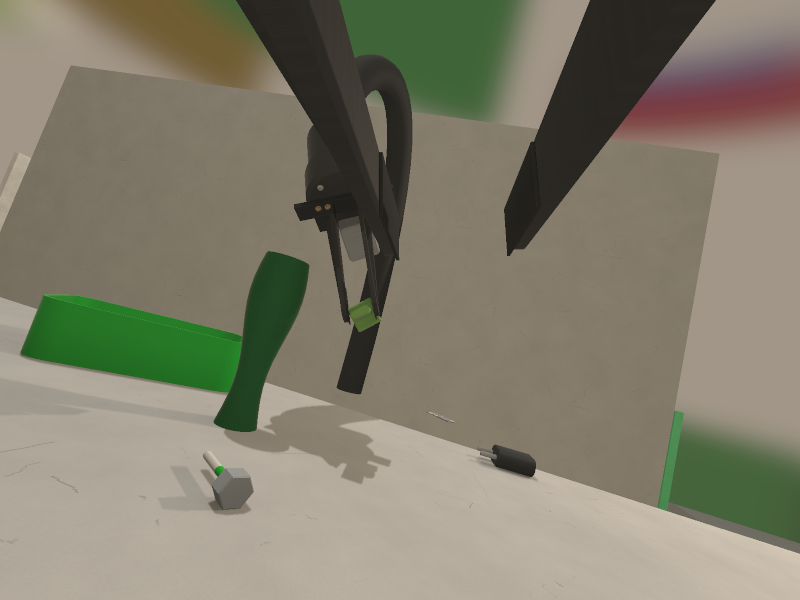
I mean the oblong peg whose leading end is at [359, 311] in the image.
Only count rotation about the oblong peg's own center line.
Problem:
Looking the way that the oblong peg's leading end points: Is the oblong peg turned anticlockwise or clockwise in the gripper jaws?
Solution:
clockwise
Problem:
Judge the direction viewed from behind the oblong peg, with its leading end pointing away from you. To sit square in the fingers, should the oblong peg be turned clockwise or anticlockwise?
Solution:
anticlockwise
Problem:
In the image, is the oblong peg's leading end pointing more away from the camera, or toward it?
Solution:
toward
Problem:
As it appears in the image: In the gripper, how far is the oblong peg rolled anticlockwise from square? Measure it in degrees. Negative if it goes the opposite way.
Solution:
17
